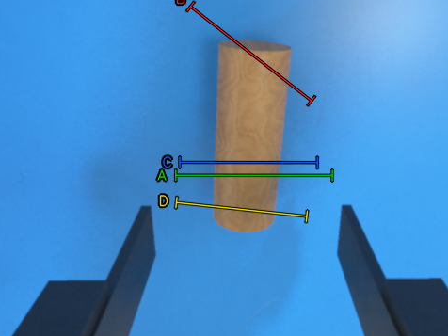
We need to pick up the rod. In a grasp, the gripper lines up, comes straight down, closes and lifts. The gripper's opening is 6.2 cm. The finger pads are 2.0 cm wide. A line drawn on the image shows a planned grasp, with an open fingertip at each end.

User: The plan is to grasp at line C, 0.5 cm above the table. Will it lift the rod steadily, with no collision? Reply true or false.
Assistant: true
